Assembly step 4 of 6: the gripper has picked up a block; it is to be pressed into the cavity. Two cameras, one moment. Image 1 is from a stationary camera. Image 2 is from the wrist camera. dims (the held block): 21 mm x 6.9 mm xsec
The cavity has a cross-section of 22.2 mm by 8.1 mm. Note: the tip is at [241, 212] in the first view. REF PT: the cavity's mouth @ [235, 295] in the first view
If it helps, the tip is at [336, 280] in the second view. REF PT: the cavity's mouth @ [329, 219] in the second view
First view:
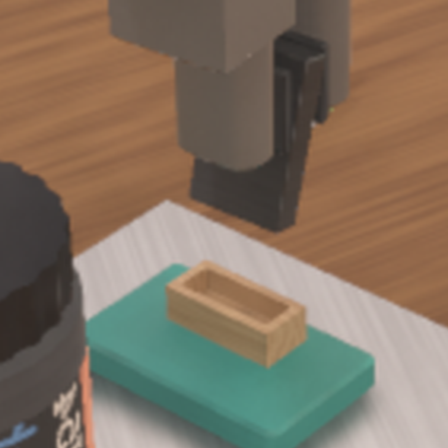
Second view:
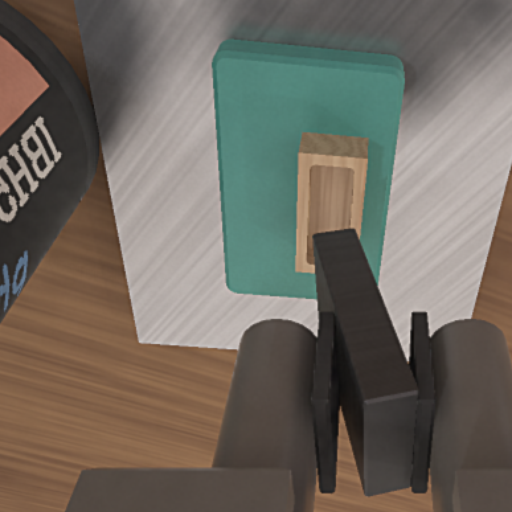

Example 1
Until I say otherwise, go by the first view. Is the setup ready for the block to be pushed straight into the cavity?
No. Swing the block's back end 9.8° to the left and 10.5° toward the viewer, pivoting on its tip. Turn it 5.6° clockwise, as seen from its back end. Shift the block 1.4 mm to the left and 1.5 mm toward the viewer. Then push it straight in.
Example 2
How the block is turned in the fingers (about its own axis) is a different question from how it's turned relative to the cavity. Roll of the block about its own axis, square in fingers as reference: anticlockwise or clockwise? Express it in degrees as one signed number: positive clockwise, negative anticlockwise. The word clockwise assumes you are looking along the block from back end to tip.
+0.3
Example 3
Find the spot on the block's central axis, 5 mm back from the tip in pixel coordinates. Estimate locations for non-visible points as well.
[245, 188]
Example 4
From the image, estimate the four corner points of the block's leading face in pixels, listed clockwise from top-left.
[187, 198], [206, 190], [295, 226], [276, 235]
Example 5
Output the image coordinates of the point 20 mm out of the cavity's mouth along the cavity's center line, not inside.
[233, 210]
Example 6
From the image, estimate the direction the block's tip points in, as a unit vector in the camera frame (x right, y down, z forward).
[-0.17, 0.85, 0.50]
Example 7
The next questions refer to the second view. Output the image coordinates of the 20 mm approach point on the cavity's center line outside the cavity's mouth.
[323, 285]
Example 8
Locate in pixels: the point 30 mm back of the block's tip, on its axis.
[381, 421]
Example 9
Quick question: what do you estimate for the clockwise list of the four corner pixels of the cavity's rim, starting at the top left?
[309, 164], [355, 168], [346, 267], [306, 264]
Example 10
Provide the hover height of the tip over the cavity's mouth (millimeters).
18.5 mm
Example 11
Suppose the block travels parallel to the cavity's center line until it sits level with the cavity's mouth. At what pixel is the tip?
[340, 220]
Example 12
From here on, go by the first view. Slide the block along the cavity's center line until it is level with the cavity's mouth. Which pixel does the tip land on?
[242, 291]
